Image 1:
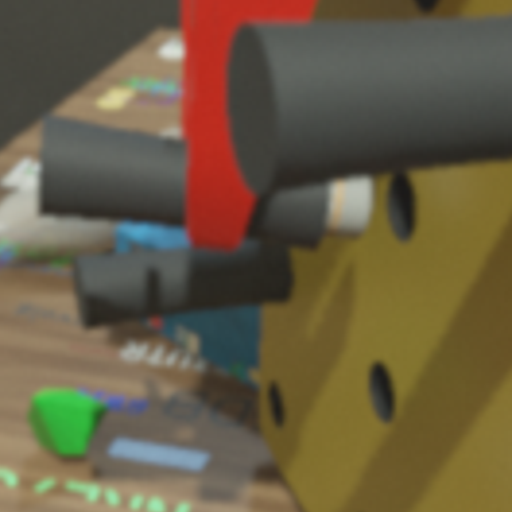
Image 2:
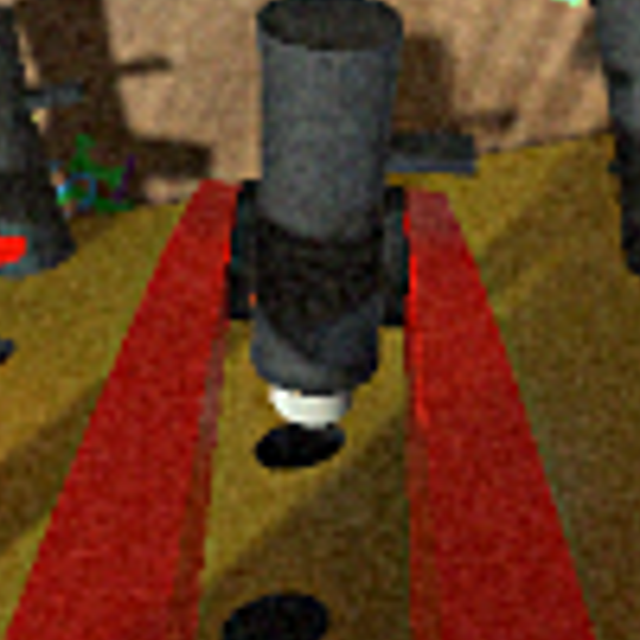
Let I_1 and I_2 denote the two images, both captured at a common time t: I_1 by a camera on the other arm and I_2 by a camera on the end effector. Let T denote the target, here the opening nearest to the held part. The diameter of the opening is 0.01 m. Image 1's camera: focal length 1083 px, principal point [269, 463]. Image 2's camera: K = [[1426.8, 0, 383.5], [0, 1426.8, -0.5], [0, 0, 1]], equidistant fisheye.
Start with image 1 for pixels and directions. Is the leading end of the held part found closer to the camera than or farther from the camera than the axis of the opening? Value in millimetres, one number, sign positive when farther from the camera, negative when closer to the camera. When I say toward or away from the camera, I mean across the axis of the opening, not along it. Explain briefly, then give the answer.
Image 1: leading end at [362, 208], opening at [401, 205]
Image 2: leading end at [313, 400], opening at [299, 444]
Let g be the gap along the axis, d the offset away from image 1's camera, and s the offset downward in image 1
s ≈ -0.2 mm
In image 1 it looks 5.7 mm out along the axis: 0.9 g + 0.43 d = 5.7
In image 2 it looks 2.7 mm across the axis (right is positive): 0.97 d - 0.23 s = 2.7
Solving: g = 5.0 mm, d = 2.7 mm
Answer: 2.7
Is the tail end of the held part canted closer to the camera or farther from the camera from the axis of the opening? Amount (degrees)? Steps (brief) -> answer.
If it were straight, the held part would be seen about 67° from end-on
It's seen about 76° from end-on
Its tail end leans 76 - 67 = 9° farther from the camera, so its leading end points closer to the camera
Answer: 9° farther
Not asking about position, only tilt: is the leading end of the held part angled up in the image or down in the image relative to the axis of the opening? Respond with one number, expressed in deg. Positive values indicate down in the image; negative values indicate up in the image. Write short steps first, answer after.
Leading end at [362, 208]
30 mm back along its center line: [157, 181]
If it were straight, that would be at [163, 231]
The difference has a component of 51.3 px up in the image
At about 7.37 px/mm, that's 51.3 / 7.37 = 7.0 mm
Its tail end leans asin(7.0 / 30) = 13° that way, so its leading end points down in the image
Answer: 13
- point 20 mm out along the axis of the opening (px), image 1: [271, 220]
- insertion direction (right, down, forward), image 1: [0.94, -0.17, 0.29]
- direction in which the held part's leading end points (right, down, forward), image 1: [0.98, 0.09, 0.18]
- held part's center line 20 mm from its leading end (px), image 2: [319, 251]
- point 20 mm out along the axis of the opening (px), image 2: [260, 288]
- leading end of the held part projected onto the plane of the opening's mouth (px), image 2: [322, 437]
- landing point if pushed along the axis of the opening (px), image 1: [393, 205]
